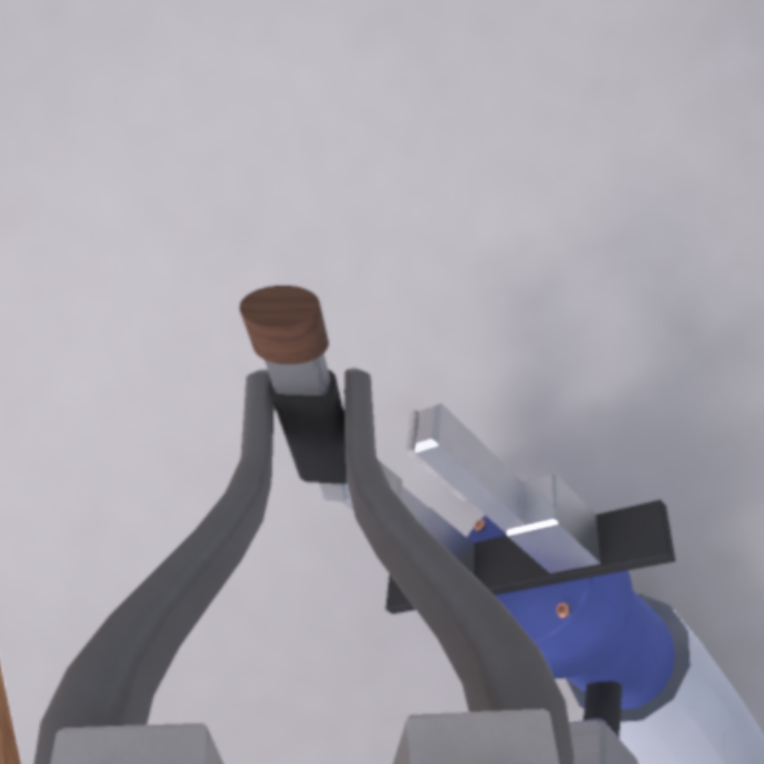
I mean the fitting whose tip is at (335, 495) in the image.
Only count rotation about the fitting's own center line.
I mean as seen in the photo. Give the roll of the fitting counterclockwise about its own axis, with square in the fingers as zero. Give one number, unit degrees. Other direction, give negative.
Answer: -10
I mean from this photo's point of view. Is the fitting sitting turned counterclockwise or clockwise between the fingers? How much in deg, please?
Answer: Clockwise, 10°
